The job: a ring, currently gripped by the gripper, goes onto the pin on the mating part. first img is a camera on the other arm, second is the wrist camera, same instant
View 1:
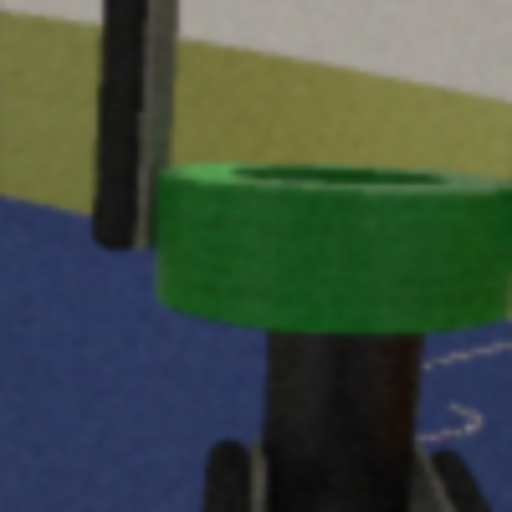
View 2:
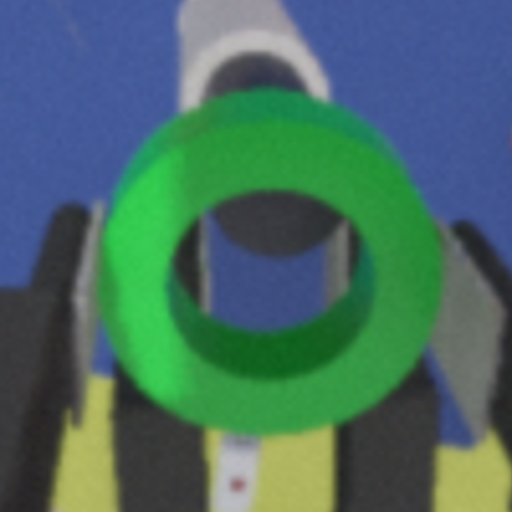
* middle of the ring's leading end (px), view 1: x=334, y=299
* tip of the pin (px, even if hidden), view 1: x=347, y=315
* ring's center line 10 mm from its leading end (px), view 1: x=337, y=224
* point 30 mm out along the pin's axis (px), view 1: x=360, y=100
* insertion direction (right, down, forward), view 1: [-0.05, 0.98, 0.18]
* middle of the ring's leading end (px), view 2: x=266, y=243
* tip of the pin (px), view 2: x=280, y=189
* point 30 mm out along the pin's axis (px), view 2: x=300, y=257
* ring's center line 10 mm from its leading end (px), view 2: x=269, y=269
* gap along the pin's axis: 0.003 m
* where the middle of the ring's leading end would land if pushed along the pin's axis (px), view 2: x=264, y=236
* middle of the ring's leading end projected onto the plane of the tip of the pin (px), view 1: x=333, y=322
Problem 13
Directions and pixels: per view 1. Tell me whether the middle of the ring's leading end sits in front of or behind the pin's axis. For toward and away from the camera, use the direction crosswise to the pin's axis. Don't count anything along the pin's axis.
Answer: in front
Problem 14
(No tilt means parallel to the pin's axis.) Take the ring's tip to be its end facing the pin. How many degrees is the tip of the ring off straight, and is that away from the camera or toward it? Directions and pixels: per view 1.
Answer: 3°, away from the camera
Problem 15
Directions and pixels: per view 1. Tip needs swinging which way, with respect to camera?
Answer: Toward the camera.
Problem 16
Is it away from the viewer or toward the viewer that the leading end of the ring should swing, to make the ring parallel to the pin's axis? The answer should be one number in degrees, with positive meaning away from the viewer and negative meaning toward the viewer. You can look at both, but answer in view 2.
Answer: 2
